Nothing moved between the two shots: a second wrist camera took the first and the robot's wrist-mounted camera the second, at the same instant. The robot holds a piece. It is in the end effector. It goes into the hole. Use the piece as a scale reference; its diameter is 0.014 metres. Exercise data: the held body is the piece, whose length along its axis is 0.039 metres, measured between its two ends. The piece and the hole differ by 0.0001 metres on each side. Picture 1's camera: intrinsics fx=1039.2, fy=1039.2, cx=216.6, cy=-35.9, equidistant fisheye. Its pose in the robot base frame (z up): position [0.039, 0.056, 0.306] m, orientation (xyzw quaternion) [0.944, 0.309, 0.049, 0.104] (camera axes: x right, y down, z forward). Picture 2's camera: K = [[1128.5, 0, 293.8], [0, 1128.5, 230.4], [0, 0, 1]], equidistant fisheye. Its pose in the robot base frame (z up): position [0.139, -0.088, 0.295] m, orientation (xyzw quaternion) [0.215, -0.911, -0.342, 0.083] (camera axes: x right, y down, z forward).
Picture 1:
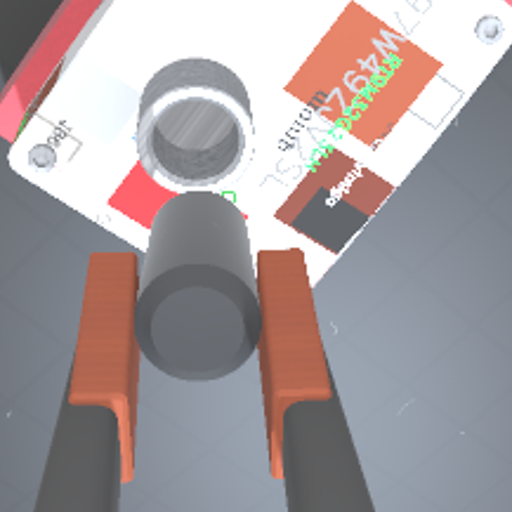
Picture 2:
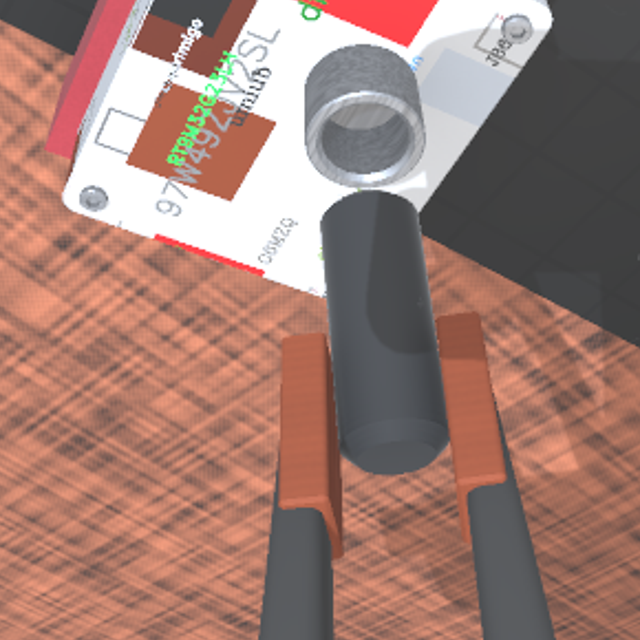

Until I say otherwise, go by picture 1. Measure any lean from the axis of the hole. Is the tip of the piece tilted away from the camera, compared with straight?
Yes
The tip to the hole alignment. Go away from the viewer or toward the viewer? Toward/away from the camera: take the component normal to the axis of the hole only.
toward
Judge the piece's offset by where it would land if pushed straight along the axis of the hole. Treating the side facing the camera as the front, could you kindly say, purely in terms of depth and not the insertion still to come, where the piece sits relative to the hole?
Behind it
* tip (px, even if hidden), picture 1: [199, 233]
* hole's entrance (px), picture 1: [195, 142]
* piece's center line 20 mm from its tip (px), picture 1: [198, 276]
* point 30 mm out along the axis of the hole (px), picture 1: [197, 228]
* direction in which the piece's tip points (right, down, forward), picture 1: [-0.01, -0.02, 1.00]
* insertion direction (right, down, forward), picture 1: [-0.03, -0.23, 0.97]
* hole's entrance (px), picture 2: [365, 143]
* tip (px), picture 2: [368, 211]
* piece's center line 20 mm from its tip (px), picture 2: [382, 330]
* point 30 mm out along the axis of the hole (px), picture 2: [376, 271]
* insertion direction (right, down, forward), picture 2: [0.00, -0.66, 0.75]
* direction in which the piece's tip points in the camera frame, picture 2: [-0.06, -0.80, 0.60]
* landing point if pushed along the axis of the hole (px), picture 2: [360, 119]
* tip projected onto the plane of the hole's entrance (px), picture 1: [197, 169]
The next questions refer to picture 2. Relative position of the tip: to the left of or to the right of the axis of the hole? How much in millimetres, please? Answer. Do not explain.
left, 0.5 mm
